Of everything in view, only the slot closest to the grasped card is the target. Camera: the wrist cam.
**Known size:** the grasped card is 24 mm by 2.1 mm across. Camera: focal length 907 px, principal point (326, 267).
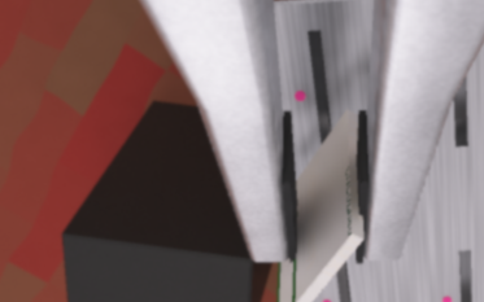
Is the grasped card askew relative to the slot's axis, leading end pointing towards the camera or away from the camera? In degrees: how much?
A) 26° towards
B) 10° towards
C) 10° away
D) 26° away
B

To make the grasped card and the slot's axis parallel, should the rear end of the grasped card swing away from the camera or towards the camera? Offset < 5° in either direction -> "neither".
Towards

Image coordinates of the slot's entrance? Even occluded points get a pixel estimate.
(321, 94)

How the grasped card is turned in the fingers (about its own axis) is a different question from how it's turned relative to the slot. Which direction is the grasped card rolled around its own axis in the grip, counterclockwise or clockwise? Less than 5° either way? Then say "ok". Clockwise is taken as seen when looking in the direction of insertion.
Clockwise

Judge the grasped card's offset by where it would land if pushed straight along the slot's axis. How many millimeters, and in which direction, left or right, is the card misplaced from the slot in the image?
2.5 mm, right

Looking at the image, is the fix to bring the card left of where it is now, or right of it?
The fix is to bring it left.

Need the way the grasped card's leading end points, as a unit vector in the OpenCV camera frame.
[-0.01, -0.70, 0.71]

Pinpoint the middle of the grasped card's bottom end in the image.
(317, 159)

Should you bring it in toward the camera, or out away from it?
In toward the camera

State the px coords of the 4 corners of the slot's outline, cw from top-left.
(307, 30), (320, 30), (334, 153), (322, 153)

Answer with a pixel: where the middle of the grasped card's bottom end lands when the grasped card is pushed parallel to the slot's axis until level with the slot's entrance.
(324, 132)

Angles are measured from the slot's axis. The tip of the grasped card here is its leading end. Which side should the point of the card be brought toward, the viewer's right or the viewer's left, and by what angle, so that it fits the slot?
The viewer's right, 9°

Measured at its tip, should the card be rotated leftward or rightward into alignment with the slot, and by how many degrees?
Rightward, 9°

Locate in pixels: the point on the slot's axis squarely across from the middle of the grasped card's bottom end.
(313, 120)

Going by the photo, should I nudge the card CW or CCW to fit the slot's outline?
Nudge it 37° CCW.

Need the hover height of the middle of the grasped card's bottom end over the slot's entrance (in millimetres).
11.9 mm

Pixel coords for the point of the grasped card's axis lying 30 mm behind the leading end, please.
(317, 277)

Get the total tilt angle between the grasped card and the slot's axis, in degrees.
13°

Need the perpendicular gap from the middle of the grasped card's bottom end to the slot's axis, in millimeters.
7.6 mm
